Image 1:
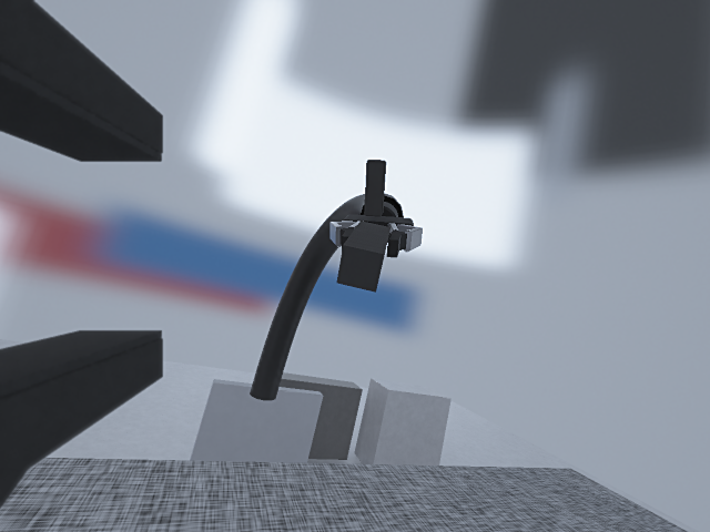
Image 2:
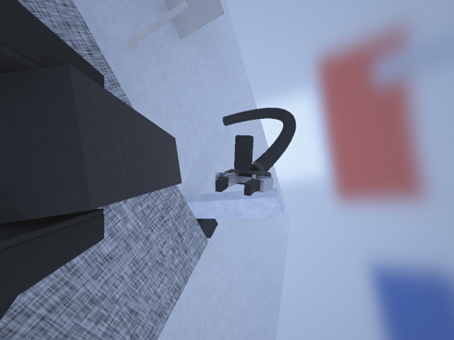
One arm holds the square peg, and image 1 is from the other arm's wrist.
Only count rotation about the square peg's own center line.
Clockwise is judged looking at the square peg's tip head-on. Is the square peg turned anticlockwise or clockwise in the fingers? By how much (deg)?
9° clockwise
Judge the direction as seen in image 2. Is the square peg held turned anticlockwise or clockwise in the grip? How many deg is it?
9° anticlockwise
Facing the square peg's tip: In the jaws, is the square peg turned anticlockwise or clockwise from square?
Clockwise
